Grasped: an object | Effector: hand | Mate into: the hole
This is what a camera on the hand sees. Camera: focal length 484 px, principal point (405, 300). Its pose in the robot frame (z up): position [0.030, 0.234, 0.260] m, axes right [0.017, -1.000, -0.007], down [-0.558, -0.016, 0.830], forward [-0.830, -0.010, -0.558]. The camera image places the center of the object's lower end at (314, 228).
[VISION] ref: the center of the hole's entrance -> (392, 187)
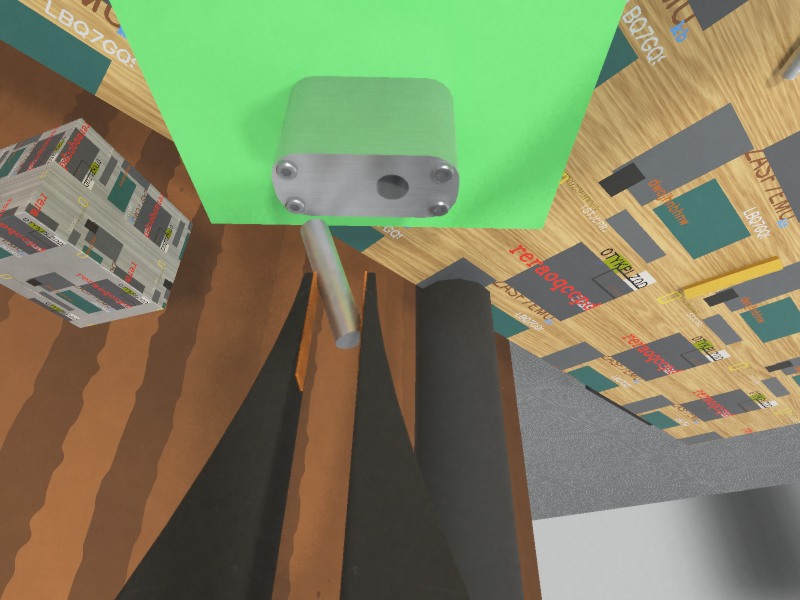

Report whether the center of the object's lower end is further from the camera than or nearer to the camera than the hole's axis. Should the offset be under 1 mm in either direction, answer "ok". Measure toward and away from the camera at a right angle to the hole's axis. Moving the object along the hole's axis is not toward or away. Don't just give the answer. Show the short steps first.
Tip at (314, 228), hole at (392, 187)
Gap along the axis ≈ 1.7 mm
Pushed straight in, it lands at (314, 224)
Its miss has a component of 46.2 px further from the camera
Scale that way ≈ 2.22 px/mm
Offset = 46.2 / 2.22 = 20.8 mm
So: further
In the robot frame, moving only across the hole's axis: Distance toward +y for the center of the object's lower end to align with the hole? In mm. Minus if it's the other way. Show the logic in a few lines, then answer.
Move to the right ≈ 23.3 mm, along [-0.14, -0.99, 0.00]
Move further from the camera ≈ -20.8 mm, along [-0.99, 0.14, 0.00]
y: 23.3 × -0.99 + -20.8 × 0.14 = -26.0 mm
So: -26.0
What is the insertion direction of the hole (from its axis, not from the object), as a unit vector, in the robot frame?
[0.00, 0.00, -1.00]
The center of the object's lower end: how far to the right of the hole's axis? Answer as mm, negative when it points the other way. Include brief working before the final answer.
Tip at (314, 228), hole at (392, 187)
Gap along the axis ≈ 1.7 mm
Pushed straight in, it lands at (314, 224)
Its miss has a component of 73.4 px to the left
Scale that way ≈ 3.15 px/mm
Offset = 73.4 / 3.15 = 23.3 mm
So: -23.3
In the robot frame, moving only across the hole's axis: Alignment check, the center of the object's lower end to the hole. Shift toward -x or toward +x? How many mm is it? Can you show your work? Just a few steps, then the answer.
Move to the right ≈ 23.3 mm, along [-0.14, -0.99, 0.00]
Move further from the camera ≈ -20.8 mm, along [-0.99, 0.14, 0.00]
x: 23.3 × -0.14 + -20.8 × -0.99 = 17.3 mm
So: 17.3 mm +x
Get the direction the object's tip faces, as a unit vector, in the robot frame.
[0.02, 0.34, -0.94]
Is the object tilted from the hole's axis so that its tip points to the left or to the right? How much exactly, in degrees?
20 degrees left
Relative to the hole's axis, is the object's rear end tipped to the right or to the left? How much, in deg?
20 degrees right
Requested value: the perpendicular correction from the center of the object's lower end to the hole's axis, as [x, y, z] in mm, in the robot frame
[17.3, -26.0, 0.0]
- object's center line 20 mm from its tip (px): (329, 274)
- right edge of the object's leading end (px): (327, 226)
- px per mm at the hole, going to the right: 3.3
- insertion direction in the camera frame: [0.01, -0.83, 0.56]
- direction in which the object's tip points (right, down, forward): [-0.34, -0.79, 0.51]
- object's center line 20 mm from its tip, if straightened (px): (306, 276)
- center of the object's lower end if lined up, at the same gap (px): (392, 191)
